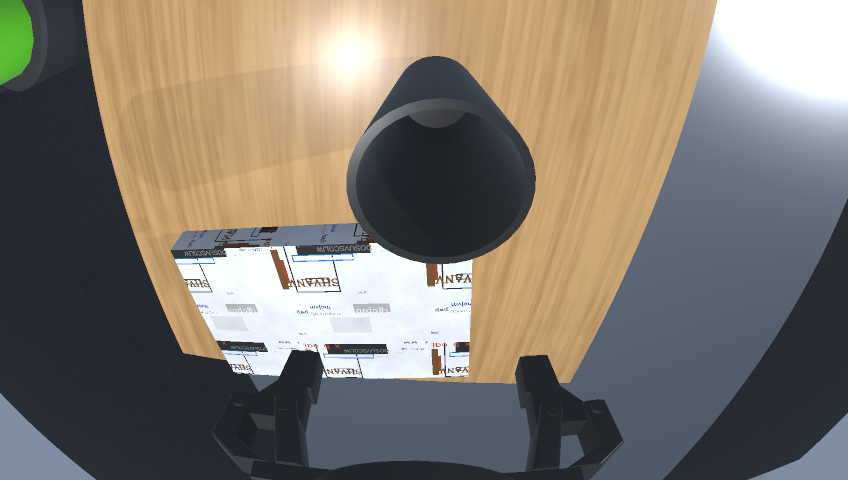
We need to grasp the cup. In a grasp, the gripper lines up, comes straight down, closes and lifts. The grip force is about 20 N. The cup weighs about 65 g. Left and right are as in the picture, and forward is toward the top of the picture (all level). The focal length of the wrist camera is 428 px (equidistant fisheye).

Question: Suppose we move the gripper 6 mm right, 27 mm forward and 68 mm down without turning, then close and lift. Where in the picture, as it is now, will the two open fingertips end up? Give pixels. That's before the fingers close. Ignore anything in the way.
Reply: [356, 192] and [514, 195]

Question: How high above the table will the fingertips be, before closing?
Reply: 85 mm

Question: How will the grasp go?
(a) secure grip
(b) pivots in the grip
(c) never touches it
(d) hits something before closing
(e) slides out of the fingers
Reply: a

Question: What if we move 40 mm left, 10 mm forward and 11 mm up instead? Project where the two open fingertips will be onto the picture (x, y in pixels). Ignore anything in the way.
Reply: [200, 360] and [399, 375]

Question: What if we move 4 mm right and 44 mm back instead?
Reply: [349, 423] and [509, 425]

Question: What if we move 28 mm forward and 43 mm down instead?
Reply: [331, 224] and [510, 227]

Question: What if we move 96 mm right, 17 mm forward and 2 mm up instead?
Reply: [607, 330] and [753, 319]

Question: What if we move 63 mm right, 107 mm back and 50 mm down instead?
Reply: [470, 403] and [576, 398]

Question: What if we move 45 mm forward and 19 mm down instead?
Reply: [310, 222] and [528, 226]

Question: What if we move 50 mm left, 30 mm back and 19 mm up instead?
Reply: [210, 433] and [376, 452]
